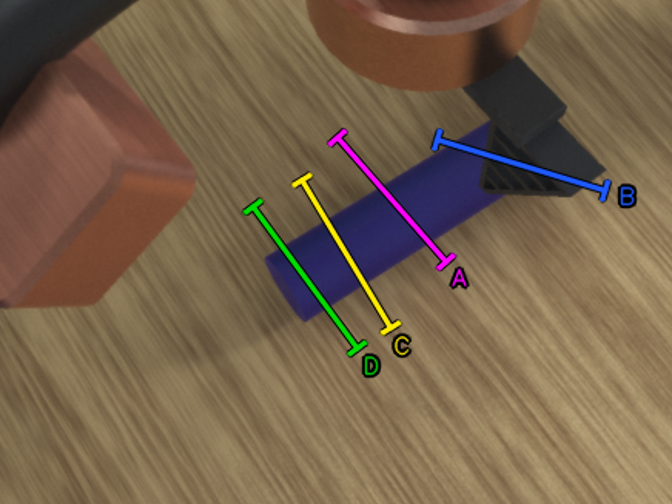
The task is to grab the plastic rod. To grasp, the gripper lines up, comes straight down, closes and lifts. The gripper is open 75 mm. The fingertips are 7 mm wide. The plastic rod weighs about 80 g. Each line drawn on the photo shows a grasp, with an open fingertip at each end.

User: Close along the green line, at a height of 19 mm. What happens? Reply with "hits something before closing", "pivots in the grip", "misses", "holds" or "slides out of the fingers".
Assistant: holds
